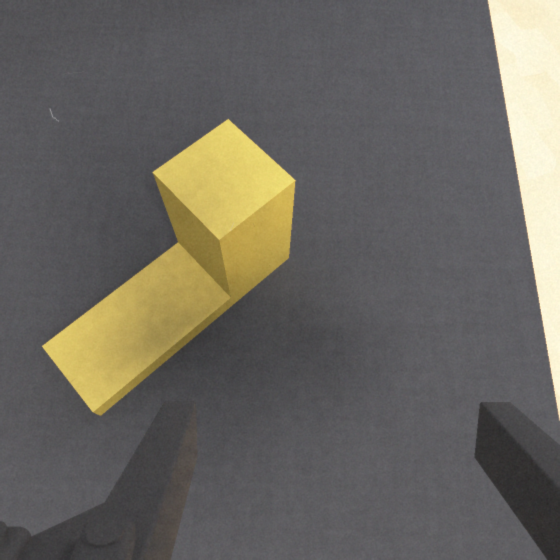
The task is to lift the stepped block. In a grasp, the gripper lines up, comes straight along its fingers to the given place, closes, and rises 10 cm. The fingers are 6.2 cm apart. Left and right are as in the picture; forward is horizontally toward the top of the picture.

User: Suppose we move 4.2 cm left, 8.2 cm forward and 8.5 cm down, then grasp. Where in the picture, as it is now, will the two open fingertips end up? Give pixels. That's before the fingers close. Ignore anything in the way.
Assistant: (138, 257) and (281, 258)

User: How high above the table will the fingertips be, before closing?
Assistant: 3.5 cm

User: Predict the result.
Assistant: It slips out as the fingers close.

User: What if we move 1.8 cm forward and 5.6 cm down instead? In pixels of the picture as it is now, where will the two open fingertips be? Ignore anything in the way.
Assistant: (222, 393) and (405, 394)

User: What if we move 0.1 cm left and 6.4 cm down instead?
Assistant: (219, 451) and (403, 451)
